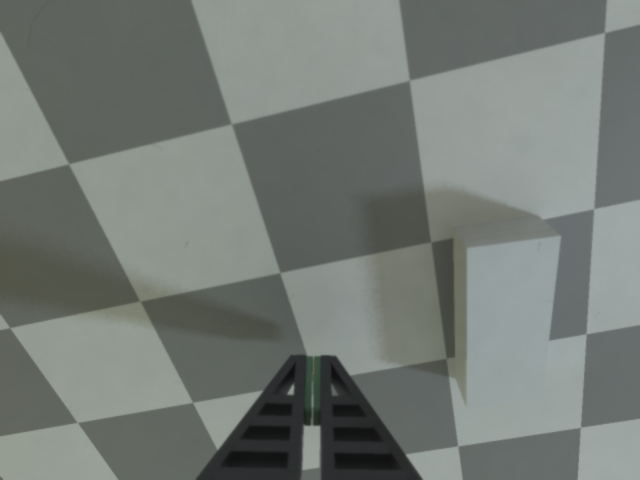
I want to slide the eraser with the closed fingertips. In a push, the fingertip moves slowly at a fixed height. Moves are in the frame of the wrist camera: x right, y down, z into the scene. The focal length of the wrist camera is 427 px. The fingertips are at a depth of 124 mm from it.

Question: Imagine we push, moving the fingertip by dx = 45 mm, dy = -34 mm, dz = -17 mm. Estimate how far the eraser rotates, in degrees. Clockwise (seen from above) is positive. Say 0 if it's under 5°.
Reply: 26

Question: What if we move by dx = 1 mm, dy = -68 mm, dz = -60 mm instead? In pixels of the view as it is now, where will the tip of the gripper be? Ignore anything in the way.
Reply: [311, 23]

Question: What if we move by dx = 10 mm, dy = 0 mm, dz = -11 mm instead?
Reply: [351, 375]

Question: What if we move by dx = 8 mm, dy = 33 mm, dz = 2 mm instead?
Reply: [340, 471]
